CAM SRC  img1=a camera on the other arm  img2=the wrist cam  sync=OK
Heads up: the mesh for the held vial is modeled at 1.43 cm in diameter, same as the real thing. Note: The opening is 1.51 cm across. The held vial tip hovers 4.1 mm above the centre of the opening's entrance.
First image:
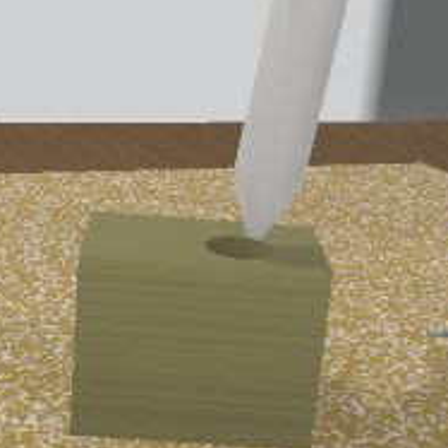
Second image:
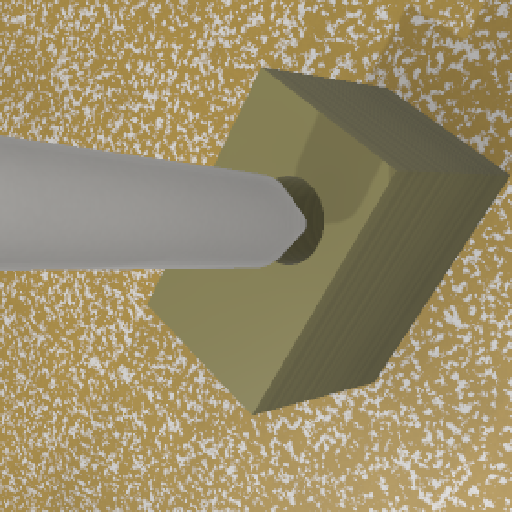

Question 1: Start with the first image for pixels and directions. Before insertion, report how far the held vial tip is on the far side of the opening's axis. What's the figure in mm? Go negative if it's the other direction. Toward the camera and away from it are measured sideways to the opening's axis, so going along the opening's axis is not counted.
-4

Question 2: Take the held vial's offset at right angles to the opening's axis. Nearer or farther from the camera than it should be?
nearer

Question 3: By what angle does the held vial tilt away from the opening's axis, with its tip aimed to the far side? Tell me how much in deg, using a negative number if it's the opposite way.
+3

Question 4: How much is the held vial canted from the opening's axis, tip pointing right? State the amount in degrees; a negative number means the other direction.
-7

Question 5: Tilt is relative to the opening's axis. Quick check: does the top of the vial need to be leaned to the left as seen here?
Yes.
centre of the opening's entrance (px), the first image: (239, 247)
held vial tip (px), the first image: (254, 236)
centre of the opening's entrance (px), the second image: (287, 220)
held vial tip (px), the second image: (296, 223)
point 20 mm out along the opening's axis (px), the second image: (207, 222)
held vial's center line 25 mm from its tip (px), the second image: (207, 217)
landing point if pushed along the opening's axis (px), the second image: (311, 223)
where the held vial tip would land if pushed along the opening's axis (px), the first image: (252, 254)

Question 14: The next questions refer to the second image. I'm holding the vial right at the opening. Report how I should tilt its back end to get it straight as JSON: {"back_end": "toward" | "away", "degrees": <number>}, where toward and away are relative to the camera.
{"back_end": "away", "degrees": 7}

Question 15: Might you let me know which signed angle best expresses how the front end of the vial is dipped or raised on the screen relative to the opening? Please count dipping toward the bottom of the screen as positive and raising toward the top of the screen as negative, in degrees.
+3°

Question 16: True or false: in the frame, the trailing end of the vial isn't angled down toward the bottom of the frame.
True
